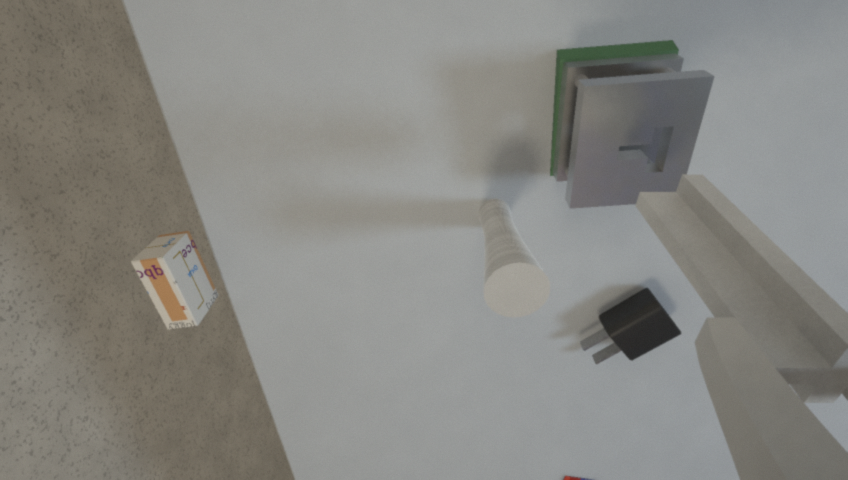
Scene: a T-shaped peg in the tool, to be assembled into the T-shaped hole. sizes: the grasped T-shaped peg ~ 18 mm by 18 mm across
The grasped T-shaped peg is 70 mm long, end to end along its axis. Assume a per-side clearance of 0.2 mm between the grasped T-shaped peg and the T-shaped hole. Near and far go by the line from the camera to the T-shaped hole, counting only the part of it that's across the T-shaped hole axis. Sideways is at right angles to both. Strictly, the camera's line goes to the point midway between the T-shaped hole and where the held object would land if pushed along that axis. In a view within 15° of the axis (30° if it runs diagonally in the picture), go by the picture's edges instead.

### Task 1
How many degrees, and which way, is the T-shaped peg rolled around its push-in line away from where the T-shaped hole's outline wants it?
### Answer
5° clockwise.
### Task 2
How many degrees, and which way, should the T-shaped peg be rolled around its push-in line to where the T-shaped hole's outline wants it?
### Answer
5° counterclockwise.
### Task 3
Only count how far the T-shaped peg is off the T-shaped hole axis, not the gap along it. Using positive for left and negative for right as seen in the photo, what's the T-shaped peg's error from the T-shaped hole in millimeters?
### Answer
+4.5 mm
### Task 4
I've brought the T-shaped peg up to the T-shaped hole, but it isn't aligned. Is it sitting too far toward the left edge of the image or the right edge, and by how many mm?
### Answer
The left edge, 4.5 mm
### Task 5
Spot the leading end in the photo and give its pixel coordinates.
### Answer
x=665, y=199
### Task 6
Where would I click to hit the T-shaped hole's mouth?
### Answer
x=643, y=151
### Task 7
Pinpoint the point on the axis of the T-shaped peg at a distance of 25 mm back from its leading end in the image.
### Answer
x=702, y=244
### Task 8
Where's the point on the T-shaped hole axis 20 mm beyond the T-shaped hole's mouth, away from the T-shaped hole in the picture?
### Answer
x=665, y=176
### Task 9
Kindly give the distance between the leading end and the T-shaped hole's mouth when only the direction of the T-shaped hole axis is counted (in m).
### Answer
0.0297 m
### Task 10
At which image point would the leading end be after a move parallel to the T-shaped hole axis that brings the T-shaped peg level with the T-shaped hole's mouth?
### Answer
x=631, y=158
